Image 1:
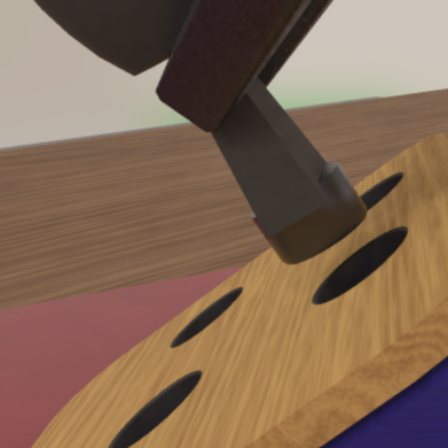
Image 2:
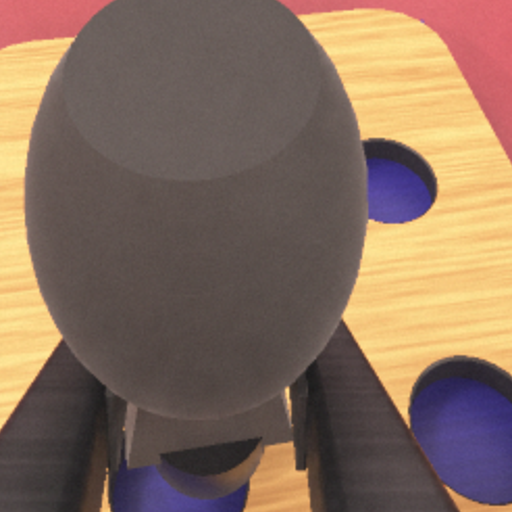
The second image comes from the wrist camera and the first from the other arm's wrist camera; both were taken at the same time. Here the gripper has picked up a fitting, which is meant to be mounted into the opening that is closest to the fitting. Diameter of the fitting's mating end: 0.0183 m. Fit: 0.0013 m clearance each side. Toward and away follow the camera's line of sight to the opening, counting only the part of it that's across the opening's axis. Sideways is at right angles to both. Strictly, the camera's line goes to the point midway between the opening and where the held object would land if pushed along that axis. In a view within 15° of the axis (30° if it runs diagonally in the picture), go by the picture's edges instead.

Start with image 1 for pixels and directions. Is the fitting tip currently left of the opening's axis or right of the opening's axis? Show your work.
Tip at [326, 237], opening at [359, 264]
Gap along the axis ≈ 6.6 mm
Pushed straight in, it lands at [349, 264]
Its miss has a component of 8.5 px left
Scale that way ≈ 5.48 px/mm
Offset = 8.5 / 5.48 = 1.6 mm
Answer: left
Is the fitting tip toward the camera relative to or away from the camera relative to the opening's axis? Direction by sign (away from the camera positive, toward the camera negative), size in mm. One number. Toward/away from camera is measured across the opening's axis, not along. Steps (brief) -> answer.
Image 1: tip at [326, 237], opening at [359, 264]
Image 2: tip at [207, 428], opening at [178, 474]
Let g be the gap along the axis, d the offset away from image 1's camera, and s the offset to the right in image 1
s ≈ -1.5 mm
In image 1 it looks 7.6 mm out along the axis: 0.97 g + 0.23 d = 7.6
In image 2 it looks 4.8 mm across the axis (right is positive): 0.97 d + 0.23 s = 4.8
Solving: g = 6.6 mm, d = 5.3 mm
Answer: 5.3
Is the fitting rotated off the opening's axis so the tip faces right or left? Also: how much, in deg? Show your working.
Tip at [326, 237]
30 mm back along its center line: [228, 91]
If it were straight, that would be at [214, 100]
The difference has a component of 17.2 px right
At about 5.92 px/mm, that's 17.2 / 5.92 = 2.9 mm
Its back end leans asin(2.9 / 30) = 6° that way, so its tip points left
Answer: 6° left
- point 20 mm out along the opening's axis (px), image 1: [287, 175]
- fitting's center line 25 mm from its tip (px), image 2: [204, 355]
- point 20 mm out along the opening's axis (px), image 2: [173, 406]
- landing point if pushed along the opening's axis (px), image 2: [208, 449]
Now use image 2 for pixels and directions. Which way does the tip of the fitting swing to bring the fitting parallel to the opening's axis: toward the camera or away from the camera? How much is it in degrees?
6° toward
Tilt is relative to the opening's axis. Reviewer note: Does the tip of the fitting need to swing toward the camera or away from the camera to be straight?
The tip needs to swing 6° toward the camera.
